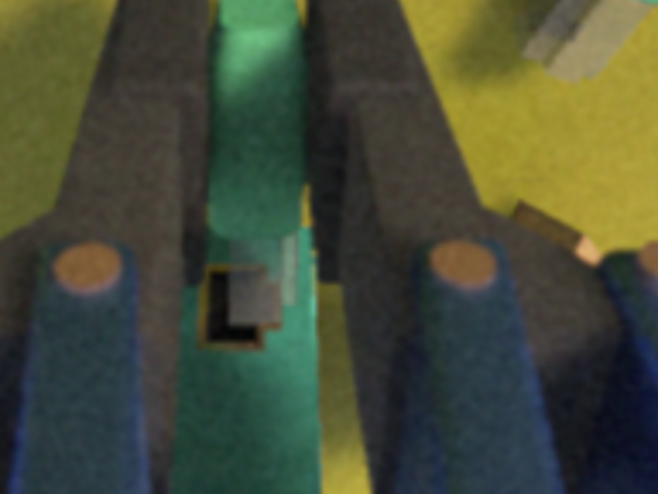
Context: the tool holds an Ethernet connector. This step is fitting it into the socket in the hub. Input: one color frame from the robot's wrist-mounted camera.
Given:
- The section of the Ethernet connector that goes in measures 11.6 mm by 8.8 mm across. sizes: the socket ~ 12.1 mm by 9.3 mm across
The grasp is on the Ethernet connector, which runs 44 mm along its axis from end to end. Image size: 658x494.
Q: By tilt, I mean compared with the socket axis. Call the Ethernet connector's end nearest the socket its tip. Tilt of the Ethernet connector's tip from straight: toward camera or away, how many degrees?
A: Toward, 9.6°
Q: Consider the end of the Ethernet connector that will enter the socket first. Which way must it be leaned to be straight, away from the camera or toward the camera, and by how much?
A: Away from the camera, 9.6°
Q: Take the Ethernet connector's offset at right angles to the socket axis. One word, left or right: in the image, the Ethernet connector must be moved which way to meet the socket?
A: left
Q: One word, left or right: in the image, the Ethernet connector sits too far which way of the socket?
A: right
